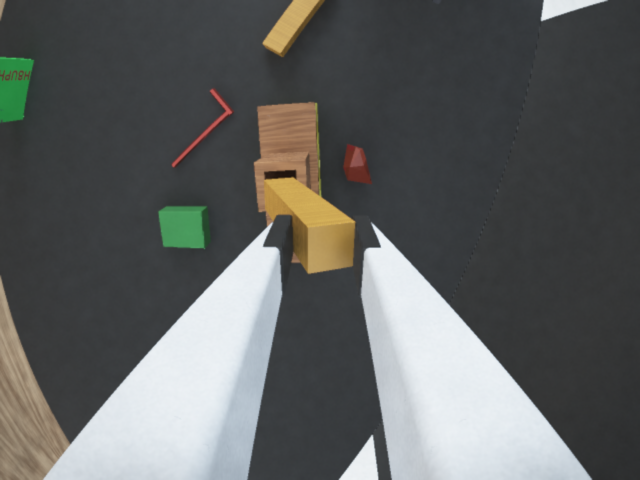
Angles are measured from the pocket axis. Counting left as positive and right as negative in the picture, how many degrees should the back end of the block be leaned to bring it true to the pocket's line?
21°
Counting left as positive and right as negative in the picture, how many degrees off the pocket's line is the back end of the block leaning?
-21°
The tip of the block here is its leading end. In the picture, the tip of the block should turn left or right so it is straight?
right
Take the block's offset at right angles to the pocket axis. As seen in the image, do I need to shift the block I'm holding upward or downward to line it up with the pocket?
upward
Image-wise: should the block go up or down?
Up
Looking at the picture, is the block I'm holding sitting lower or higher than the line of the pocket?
lower
